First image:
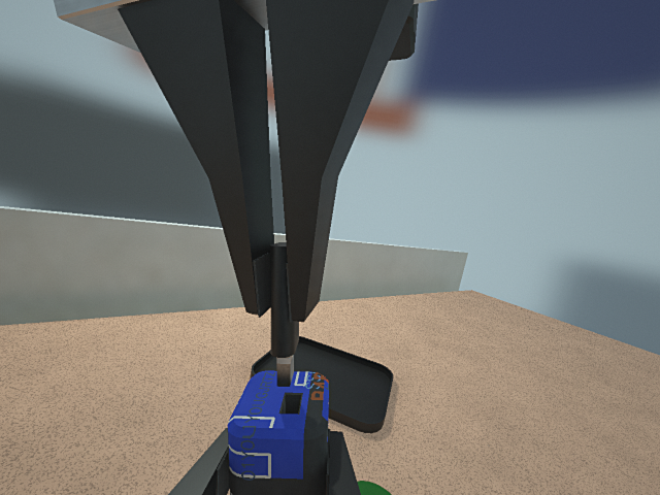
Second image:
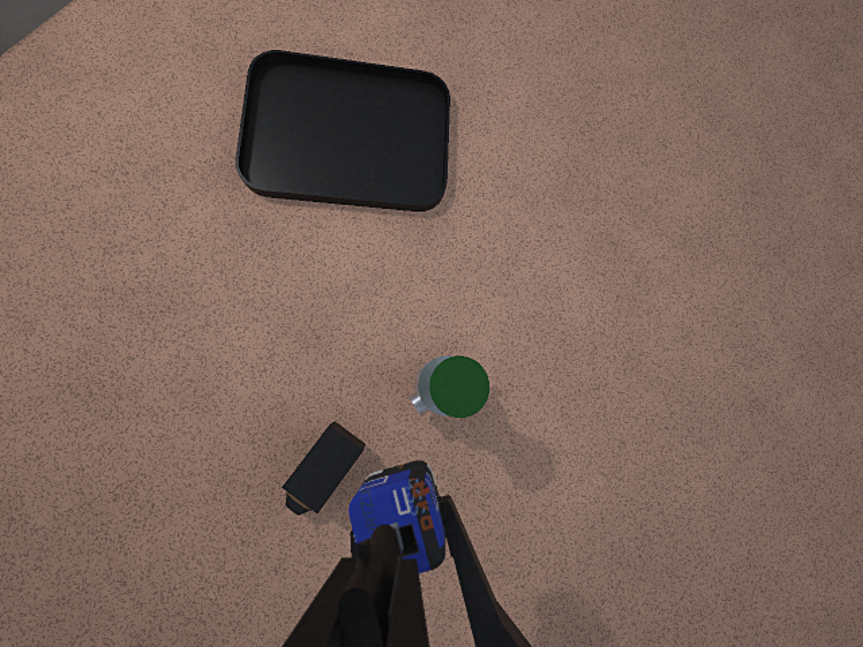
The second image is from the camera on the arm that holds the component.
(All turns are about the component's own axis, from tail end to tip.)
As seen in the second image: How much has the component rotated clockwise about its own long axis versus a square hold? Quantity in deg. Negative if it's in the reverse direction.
-16

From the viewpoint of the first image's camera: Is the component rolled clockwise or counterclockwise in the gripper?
counterclockwise
